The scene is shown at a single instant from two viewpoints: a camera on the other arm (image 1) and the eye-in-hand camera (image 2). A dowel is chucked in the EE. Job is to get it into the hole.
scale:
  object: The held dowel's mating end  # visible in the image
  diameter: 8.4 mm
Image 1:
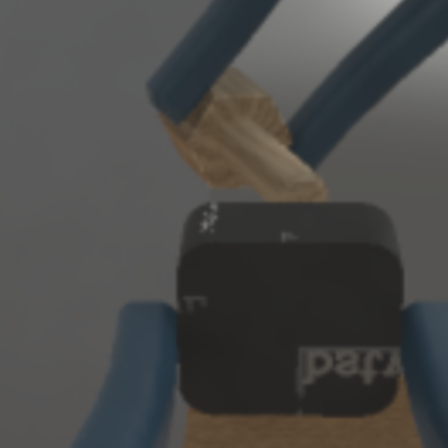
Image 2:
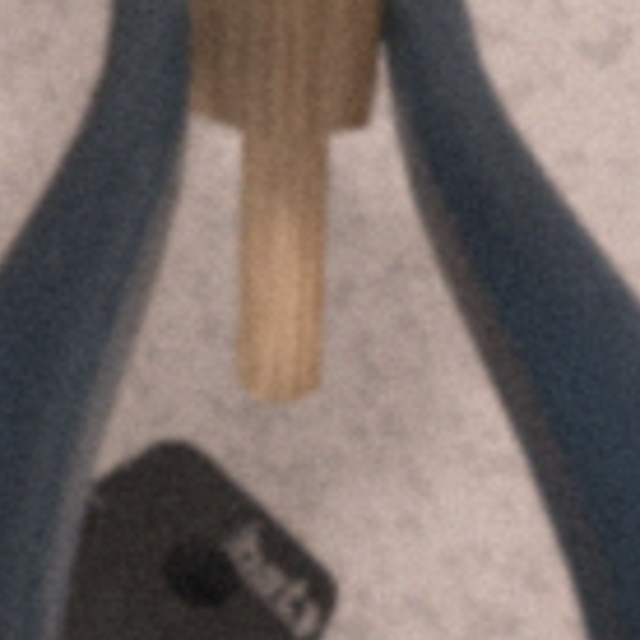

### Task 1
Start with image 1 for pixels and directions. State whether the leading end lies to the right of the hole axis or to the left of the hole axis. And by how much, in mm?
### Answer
0 mm
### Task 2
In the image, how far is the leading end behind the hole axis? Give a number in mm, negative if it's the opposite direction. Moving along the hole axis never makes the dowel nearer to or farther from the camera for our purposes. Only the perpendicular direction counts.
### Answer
0
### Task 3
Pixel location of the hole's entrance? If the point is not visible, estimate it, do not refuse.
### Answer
(305, 274)
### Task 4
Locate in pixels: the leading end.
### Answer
(304, 200)
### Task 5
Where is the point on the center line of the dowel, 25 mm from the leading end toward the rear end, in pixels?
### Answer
(253, 154)
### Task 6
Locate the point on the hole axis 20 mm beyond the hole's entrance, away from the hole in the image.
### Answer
(302, 222)
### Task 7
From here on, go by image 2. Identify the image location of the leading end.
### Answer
(278, 386)
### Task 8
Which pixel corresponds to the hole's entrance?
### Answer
(201, 572)
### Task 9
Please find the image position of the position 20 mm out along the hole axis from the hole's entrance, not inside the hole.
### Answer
(247, 453)
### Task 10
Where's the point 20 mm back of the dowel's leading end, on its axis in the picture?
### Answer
(283, 210)
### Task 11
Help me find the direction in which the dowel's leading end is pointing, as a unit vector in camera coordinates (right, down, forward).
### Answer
[0.00, 0.92, 0.39]
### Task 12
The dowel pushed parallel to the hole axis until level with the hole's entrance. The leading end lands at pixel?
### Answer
(206, 573)
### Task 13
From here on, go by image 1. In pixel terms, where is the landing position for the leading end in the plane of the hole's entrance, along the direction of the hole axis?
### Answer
(308, 276)
